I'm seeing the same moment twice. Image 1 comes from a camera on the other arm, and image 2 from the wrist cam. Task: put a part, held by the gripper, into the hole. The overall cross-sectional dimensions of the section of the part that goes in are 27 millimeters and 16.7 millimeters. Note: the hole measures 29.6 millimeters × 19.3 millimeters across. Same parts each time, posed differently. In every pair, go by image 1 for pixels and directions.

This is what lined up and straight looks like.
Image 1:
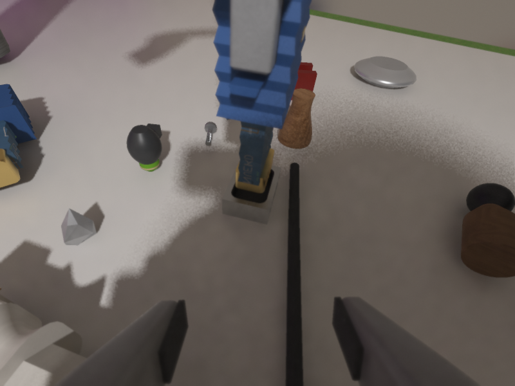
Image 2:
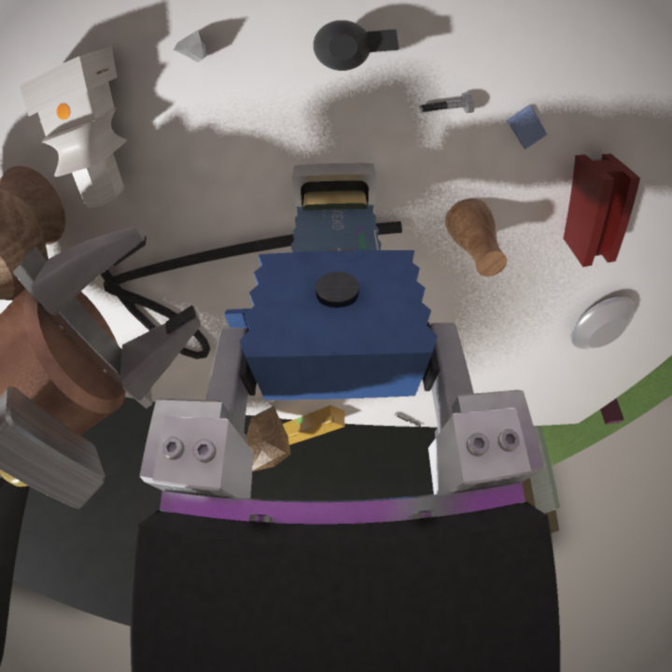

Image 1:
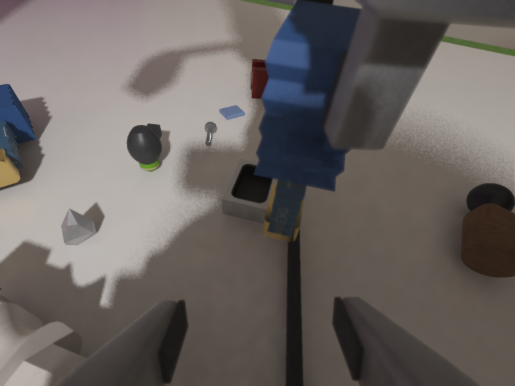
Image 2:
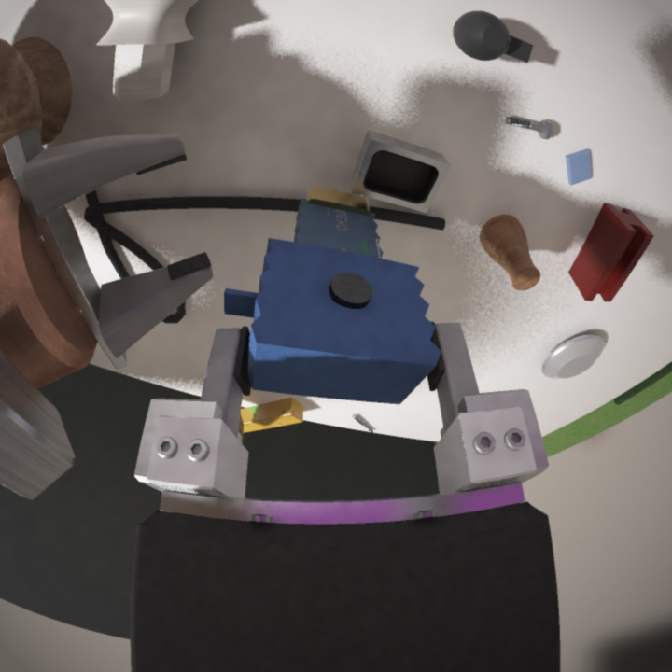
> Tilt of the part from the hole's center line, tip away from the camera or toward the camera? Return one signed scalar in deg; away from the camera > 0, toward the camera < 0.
0
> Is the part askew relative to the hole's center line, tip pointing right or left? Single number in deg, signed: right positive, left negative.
0
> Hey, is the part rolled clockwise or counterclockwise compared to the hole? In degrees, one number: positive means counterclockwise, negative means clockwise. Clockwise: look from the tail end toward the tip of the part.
1
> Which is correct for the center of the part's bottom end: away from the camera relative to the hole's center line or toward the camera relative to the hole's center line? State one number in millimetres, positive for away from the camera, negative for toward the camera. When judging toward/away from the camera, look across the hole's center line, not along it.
-26.3
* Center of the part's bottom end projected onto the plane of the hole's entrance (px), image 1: [281, 221]
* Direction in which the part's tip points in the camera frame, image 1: [-0.07, 0.69, 0.72]

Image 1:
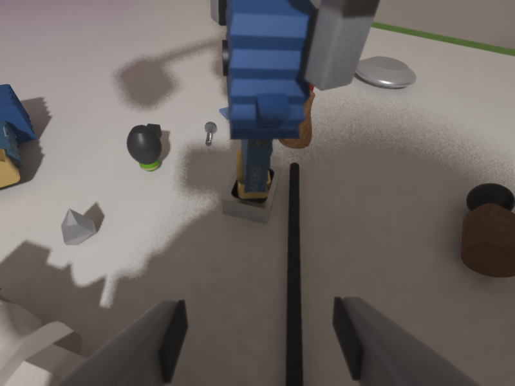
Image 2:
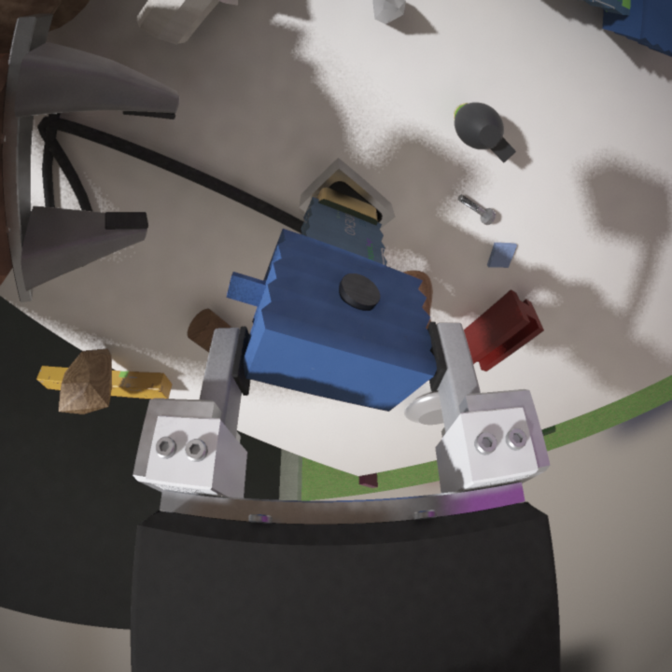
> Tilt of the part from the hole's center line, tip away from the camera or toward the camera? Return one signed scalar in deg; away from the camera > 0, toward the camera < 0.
3
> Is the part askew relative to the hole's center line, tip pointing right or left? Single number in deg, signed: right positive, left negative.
0
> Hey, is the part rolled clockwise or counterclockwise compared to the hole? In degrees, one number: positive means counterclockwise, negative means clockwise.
20
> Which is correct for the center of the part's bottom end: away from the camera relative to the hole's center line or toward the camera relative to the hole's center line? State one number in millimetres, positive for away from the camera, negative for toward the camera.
-3.8
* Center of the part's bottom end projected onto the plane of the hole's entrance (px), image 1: [250, 186]
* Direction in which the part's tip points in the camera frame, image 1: [-0.07, 0.64, 0.76]
